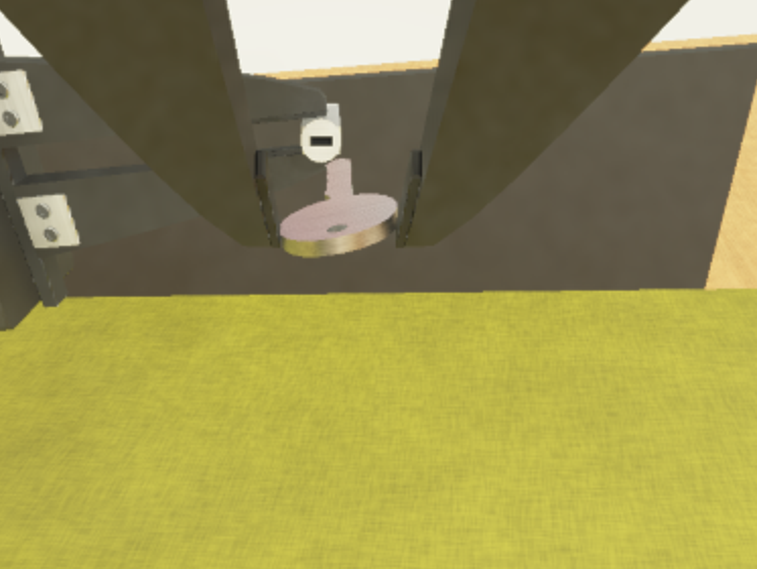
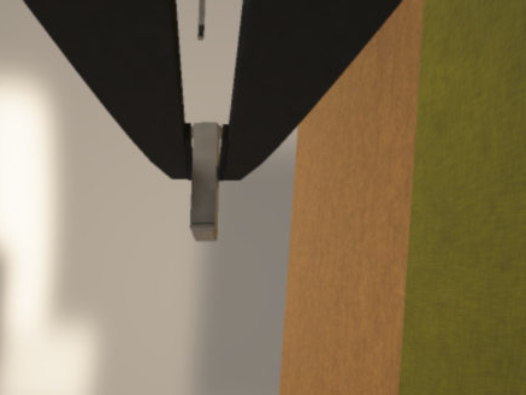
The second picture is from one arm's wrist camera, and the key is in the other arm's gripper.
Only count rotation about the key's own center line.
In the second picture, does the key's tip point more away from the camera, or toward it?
toward

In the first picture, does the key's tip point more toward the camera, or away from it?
away
